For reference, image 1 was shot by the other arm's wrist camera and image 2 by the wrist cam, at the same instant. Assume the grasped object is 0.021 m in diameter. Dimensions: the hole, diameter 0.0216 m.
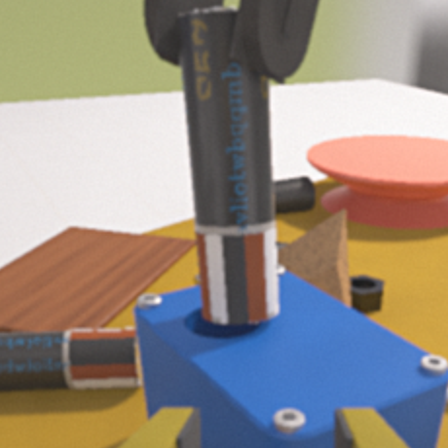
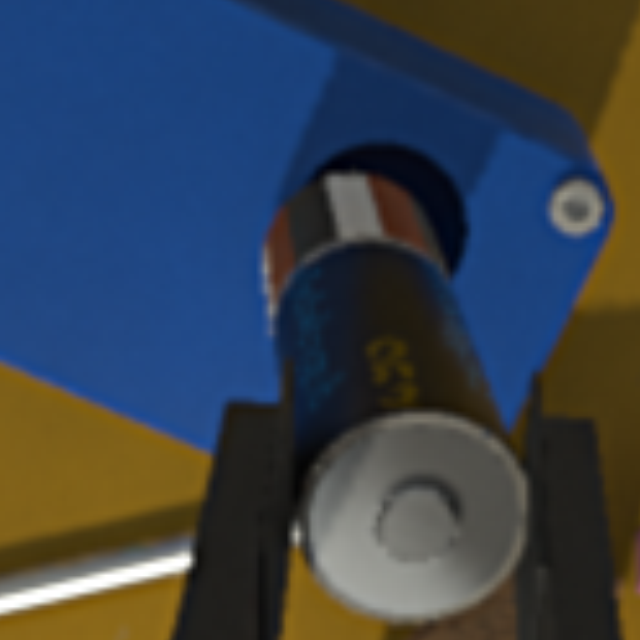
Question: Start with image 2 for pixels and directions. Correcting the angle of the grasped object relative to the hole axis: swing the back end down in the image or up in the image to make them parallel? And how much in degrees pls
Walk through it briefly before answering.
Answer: Tip at x=348, y=255
50 mm back along its center line: x=391, y=427
If it were straight, that would be at x=324, y=368
The difference has a component of 60.6 px down in the image
At about 9.82 px/mm, that's 60.6 / 9.82 = 6.2 mm
Its back end leans asin(6.2 / 50) = 7° that way, so its tip points up in the image
Final answer: up, 7°
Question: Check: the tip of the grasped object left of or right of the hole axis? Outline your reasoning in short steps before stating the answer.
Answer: Tip at x=348, y=255, hole at x=380, y=229
Gap along the axis ≈ 1.8 mm
Pushed straight in, it lands at x=349, y=252
Its miss has a component of 31.4 px left
Scale that way ≈ 8.12 px/mm
Offset = 31.4 / 8.12 = 3.9 mm
Final answer: left
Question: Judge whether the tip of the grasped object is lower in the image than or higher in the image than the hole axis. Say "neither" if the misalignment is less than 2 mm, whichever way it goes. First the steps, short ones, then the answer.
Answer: Tip at x=348, y=255, hole at x=380, y=229
Gap along the axis ≈ 1.8 mm
Pushed straight in, it lands at x=349, y=252
Its miss has a component of 23.2 px down in the image
Scale that way ≈ 7.99 px/mm
Offset = 23.2 / 7.99 = 2.9 mm
Final answer: lower
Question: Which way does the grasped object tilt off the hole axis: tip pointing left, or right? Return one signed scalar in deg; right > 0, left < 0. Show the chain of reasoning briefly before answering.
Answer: Tip at x=348, y=255
50 mm back along its center line: x=391, y=427
If it were straight, that would be at x=324, y=368
The difference has a component of 65.8 px right
At about 10.26 px/mm, that's 65.8 / 10.26 = 6.4 mm
Its back end leans asin(6.4 / 50) = 7° that way, so its tip points left
Final answer: -7
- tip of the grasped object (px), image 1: x=240, y=313
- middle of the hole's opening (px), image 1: x=223, y=320
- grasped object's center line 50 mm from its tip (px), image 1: x=228, y=112
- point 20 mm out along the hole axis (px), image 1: x=220, y=250
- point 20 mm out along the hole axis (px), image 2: x=375, y=265
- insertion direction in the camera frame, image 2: [0.01, -0.31, 0.95]
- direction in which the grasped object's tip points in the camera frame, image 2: [-0.12, -0.43, 0.90]
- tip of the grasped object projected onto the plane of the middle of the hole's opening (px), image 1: x=240, y=319
